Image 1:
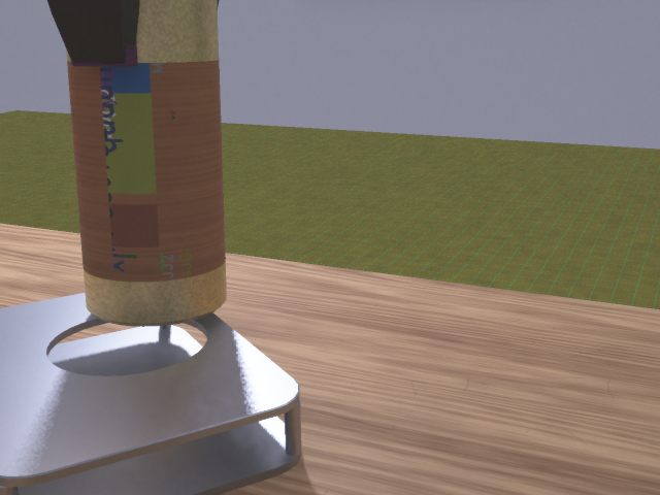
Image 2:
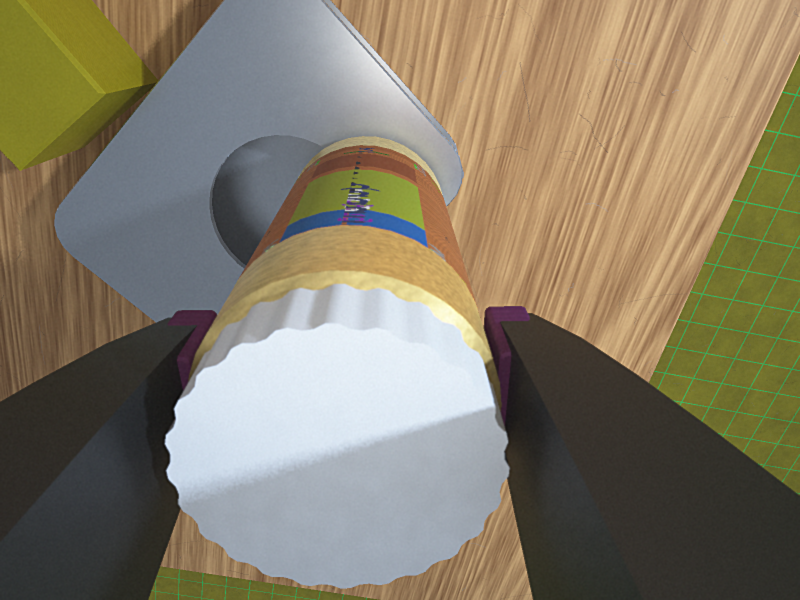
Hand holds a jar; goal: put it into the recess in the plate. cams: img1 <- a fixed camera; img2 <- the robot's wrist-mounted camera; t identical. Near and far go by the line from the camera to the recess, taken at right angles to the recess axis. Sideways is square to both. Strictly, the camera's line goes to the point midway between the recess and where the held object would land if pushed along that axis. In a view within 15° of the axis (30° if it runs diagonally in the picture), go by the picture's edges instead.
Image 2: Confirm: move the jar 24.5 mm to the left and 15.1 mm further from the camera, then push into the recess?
Not yet. Tilt the jar's rear end 3° to the left, pivoting on its leading end. Then make that move, and push it straight in.
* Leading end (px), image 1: [157, 304]
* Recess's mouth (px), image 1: [128, 341]
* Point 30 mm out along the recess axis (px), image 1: [120, 259]
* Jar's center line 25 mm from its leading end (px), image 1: [154, 240]
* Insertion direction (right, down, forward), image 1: [0.01, 0.95, 0.30]
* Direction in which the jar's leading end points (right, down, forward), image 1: [0.00, 0.97, 0.25]
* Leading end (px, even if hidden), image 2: [368, 212]
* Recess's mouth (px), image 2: [287, 214]
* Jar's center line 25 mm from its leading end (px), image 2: [365, 237]
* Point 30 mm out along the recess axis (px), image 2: [266, 245]
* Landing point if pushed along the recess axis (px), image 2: [369, 210]
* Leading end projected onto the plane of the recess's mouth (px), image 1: [158, 310]
